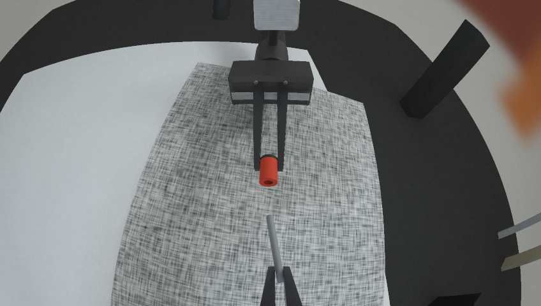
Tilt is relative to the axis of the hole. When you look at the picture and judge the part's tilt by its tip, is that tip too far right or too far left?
The tip is too far left.

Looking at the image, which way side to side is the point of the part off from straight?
Left

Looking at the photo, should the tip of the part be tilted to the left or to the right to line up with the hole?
To the right.

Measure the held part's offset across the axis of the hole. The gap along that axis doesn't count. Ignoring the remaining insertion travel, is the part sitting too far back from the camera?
Yes.

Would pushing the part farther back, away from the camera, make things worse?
Yes

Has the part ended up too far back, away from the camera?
Yes

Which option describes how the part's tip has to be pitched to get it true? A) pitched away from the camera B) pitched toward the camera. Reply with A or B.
A
